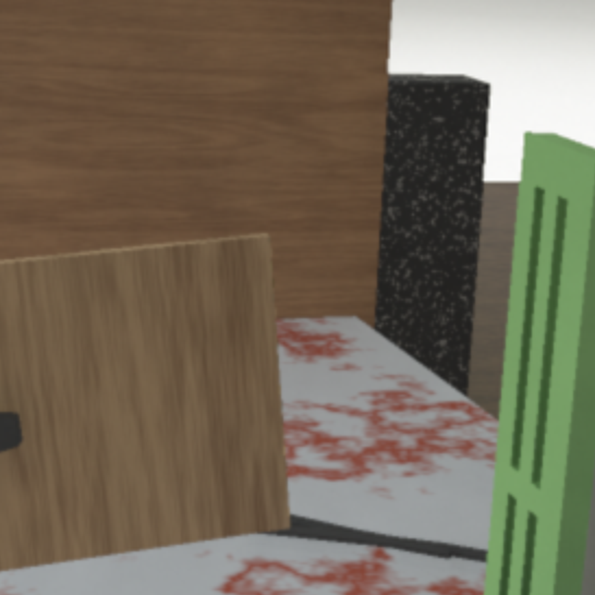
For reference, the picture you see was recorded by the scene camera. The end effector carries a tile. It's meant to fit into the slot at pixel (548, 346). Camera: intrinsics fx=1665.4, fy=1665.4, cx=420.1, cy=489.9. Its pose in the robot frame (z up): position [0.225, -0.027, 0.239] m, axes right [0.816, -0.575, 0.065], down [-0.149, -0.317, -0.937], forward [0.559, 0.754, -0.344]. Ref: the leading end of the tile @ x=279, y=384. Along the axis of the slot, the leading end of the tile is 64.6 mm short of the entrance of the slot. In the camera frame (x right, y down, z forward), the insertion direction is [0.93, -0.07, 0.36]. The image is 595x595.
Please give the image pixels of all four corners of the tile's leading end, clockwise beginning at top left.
x=267, y=233, x=270, y=235, x=291, y=528, x=287, y=523
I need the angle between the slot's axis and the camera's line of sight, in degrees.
64°
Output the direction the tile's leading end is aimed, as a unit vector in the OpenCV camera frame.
[0.95, -0.14, 0.26]
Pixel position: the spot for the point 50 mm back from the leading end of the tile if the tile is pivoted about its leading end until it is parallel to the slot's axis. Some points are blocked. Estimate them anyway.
x=50, y=395
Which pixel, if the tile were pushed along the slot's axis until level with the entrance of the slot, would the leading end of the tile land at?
x=543, y=372
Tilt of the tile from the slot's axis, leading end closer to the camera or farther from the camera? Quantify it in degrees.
Closer, 6°
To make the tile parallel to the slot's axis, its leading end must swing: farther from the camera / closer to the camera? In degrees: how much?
Farther, 6°
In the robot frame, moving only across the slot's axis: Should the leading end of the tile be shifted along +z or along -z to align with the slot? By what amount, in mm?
+z, 6.7 mm
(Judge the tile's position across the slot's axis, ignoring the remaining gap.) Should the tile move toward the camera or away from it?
toward
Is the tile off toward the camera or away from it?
away
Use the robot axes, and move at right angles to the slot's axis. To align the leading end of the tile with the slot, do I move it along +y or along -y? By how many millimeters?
-y, 1.2 mm
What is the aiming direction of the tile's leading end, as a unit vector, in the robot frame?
[0.95, -0.31, 0.10]
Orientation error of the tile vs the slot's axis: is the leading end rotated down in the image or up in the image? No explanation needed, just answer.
Up
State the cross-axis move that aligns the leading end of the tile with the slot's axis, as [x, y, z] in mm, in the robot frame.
[-0.3, -1.2, 6.7]
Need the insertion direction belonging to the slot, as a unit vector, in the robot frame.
[0.97, -0.24, 0.00]
